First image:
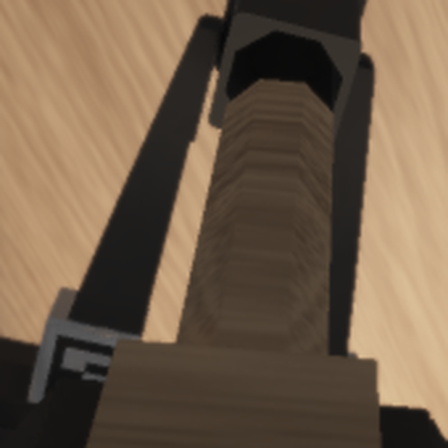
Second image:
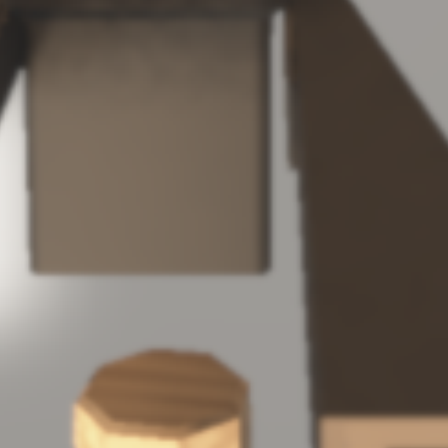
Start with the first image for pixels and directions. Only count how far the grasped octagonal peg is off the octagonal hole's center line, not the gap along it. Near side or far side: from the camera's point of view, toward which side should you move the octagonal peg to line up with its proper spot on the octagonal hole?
Far side
